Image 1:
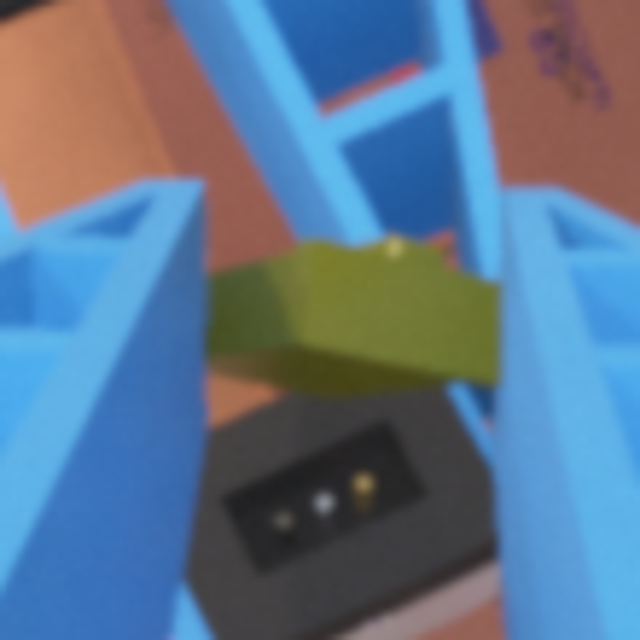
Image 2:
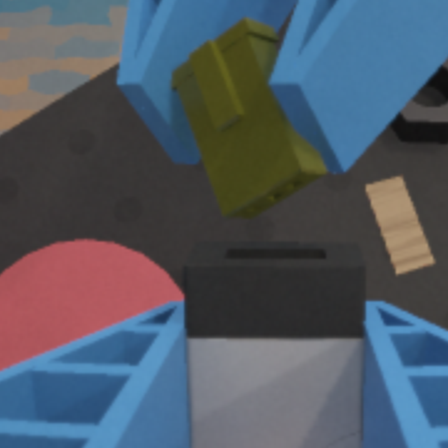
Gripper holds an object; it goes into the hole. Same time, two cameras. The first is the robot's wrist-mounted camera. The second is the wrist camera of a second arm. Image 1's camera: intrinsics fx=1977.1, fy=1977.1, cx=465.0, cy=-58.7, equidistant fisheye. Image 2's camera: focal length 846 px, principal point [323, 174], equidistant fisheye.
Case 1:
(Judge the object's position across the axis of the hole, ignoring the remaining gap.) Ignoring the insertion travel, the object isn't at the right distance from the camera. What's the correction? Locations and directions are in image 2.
Move it farther from the camera.

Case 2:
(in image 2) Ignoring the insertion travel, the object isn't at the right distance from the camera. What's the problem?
It's too close to the camera.

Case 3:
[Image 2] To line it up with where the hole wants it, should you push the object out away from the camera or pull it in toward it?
Push out

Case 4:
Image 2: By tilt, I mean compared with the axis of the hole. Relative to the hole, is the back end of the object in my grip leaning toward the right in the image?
No

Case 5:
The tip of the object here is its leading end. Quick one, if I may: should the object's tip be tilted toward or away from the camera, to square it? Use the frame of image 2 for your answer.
Away
